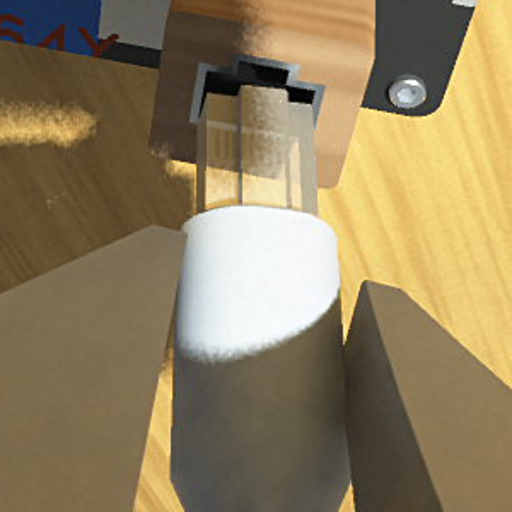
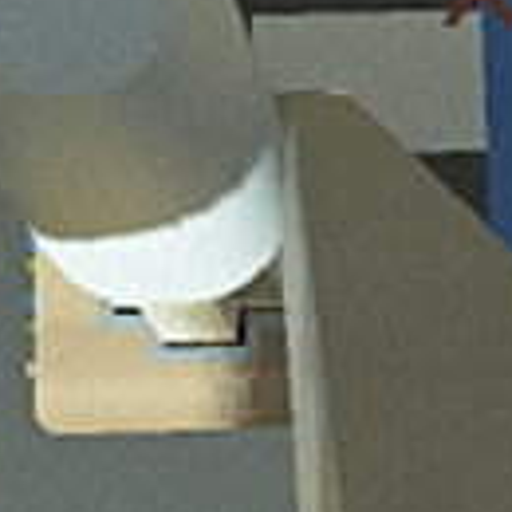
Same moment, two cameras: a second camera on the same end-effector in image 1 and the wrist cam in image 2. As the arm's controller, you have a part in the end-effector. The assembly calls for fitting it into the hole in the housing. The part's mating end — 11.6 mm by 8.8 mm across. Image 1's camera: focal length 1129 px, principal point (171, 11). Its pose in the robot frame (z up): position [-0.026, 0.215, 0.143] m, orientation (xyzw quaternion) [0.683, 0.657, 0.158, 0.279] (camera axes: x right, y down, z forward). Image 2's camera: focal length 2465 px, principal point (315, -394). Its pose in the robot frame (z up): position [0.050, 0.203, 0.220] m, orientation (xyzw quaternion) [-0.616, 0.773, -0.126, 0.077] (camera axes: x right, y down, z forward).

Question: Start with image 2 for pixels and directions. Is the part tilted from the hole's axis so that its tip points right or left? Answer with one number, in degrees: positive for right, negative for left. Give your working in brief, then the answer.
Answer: Tip at (204, 257)
30 mm back along its center line: (123, 110)
If it were straight, that would be at (200, 237)
The difference has a component of 80.3 px left
At about 17.87 px/mm, that's 80.3 / 17.87 = 4.5 mm
Its rear end leans asin(4.5 / 30) = 9° that way, so its tip points right
Answer: +9

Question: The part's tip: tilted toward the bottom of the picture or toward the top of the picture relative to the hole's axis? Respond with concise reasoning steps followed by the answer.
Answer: Tip at (204, 257)
30 mm back along its center line: (123, 110)
If it were straight, that would be at (200, 237)
The difference has a component of 128.2 px toward the top of the picture
At about 18.27 px/mm, that's 128.2 / 18.27 = 7.0 mm
Its rear end leans asin(7.0 / 30) = 13° that way, so its tip points toward the bottom of the picture
Answer: Down
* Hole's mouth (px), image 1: (255, 104)
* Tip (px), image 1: (253, 114)
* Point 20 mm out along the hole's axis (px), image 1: (237, 237)
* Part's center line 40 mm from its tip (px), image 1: (260, 491)
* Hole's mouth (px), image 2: (203, 258)
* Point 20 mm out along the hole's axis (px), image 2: (200, 245)
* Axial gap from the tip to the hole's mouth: 1.7 mm
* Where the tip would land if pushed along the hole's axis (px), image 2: (204, 258)
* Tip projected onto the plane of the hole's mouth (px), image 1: (255, 103)
